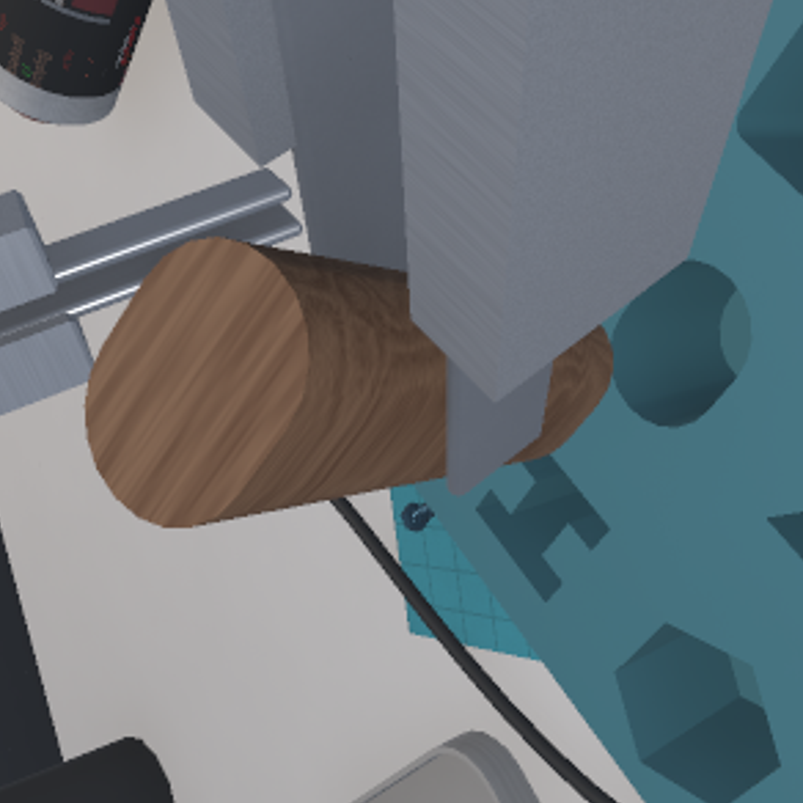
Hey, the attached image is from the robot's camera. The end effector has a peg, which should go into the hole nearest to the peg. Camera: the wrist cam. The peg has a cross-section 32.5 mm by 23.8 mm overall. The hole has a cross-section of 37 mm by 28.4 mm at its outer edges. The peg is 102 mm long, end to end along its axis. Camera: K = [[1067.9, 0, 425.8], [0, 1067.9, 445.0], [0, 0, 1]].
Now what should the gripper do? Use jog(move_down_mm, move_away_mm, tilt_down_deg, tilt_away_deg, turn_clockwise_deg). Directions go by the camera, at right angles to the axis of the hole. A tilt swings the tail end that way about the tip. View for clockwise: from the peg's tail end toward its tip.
jog(-0.7, -8.1, 4, 21, 3)

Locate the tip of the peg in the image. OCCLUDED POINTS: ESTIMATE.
(537, 380)

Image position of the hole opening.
(676, 345)

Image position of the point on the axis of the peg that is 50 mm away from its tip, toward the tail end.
(418, 382)

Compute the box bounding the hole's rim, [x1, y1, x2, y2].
[610, 260, 751, 427]

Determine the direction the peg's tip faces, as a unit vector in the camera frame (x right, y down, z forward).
[0.45, -0.06, 0.89]

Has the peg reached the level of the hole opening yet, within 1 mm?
no

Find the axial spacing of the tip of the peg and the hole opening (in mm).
34.9 mm

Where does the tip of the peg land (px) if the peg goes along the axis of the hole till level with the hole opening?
(645, 356)

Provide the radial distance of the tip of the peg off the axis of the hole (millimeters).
8.1 mm
